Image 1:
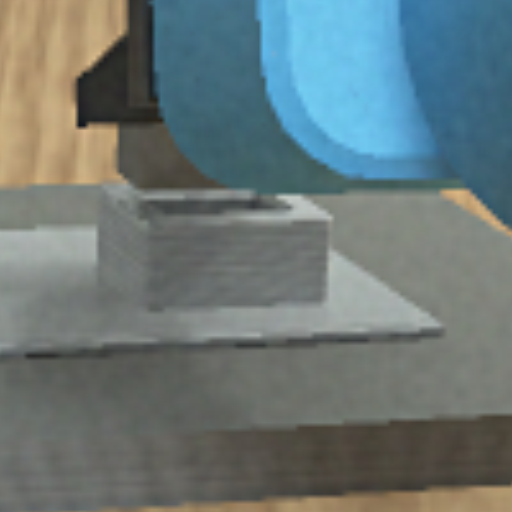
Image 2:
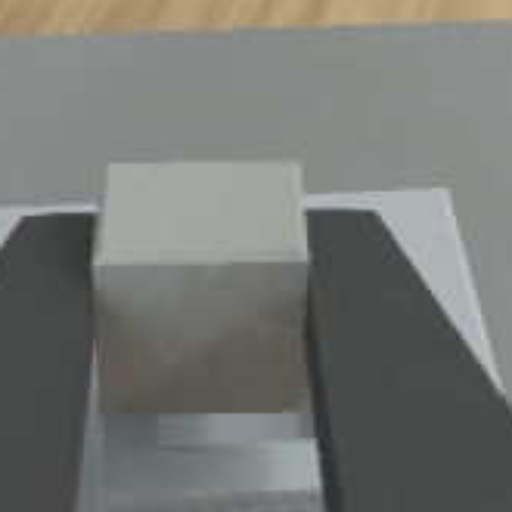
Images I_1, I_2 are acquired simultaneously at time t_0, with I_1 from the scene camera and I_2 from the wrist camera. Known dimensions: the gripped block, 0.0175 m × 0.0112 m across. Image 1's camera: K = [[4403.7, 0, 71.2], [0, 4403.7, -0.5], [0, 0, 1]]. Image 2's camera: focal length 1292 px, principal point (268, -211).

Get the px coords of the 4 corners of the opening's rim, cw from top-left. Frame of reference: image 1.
(142, 193), (258, 188), (289, 209), (171, 213)

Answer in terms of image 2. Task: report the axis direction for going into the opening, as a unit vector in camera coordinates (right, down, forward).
[-0.03, 0.88, 0.48]

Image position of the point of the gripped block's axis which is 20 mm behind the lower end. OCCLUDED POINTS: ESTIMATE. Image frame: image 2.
(201, 206)

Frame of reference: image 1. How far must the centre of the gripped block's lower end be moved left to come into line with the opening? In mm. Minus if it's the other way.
-5

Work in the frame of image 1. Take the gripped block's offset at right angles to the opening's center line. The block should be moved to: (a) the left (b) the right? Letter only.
b

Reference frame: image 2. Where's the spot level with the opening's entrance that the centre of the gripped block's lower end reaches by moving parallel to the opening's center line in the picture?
(198, 385)

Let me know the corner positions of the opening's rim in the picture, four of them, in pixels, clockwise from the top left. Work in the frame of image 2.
(155, 329), (341, 320), (358, 429), (156, 441)

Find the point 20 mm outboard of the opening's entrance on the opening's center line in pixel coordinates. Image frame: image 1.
(223, 65)

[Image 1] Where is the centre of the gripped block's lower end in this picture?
(184, 182)

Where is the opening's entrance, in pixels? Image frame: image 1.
(215, 201)

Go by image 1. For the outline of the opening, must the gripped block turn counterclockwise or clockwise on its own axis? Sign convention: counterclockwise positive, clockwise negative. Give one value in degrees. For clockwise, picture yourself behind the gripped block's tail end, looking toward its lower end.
2.1

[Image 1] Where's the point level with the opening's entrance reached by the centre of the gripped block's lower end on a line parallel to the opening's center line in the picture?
(183, 203)

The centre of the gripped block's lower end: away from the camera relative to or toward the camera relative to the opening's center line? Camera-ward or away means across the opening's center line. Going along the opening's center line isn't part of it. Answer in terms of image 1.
Toward

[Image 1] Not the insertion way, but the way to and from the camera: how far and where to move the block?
2 mm farther from the camera

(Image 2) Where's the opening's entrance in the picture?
(253, 377)

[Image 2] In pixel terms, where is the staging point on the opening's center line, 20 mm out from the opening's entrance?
(258, 225)

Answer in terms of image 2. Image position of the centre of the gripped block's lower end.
(198, 364)

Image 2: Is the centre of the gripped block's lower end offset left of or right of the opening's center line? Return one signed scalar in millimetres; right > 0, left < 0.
-5

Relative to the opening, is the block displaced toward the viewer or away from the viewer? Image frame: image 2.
Toward the viewer

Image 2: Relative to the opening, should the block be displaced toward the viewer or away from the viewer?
Away from the viewer
